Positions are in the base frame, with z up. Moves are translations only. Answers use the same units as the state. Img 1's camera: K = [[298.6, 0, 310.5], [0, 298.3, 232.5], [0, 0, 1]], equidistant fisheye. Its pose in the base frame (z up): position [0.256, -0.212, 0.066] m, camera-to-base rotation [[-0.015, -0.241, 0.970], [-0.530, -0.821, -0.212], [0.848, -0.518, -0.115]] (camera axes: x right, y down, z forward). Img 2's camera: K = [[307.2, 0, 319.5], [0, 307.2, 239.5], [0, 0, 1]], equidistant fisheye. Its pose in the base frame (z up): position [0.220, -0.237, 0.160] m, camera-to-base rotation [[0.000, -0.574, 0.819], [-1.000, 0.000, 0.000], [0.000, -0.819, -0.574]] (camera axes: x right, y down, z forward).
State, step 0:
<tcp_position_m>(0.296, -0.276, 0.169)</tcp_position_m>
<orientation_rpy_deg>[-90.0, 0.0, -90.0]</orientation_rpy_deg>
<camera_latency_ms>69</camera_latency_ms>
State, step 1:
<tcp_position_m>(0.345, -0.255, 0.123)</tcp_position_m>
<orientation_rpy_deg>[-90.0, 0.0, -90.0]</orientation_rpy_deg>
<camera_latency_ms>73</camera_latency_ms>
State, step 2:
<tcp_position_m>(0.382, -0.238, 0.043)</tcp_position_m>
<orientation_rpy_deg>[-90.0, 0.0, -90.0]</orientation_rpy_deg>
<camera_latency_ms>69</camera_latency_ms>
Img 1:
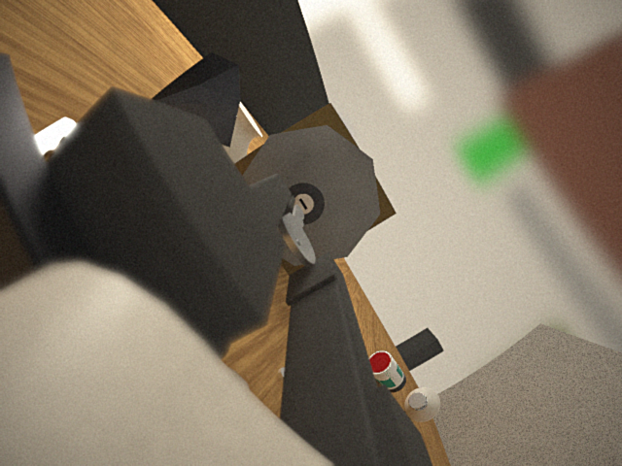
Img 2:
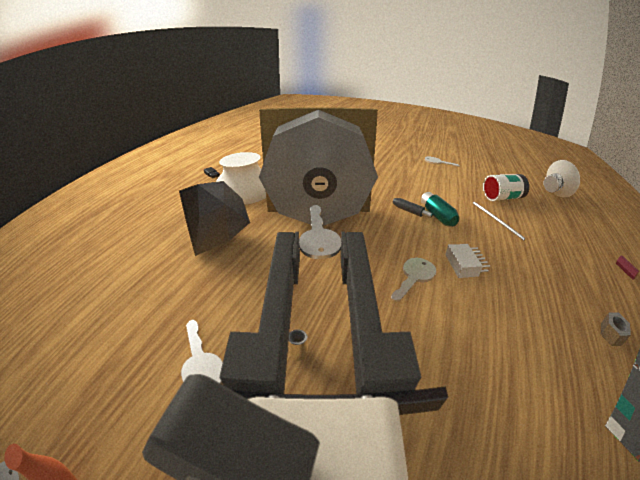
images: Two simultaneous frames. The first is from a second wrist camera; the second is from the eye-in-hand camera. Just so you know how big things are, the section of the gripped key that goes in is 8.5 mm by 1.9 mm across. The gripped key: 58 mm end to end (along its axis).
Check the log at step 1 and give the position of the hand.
(0.345, -0.255, 0.123)
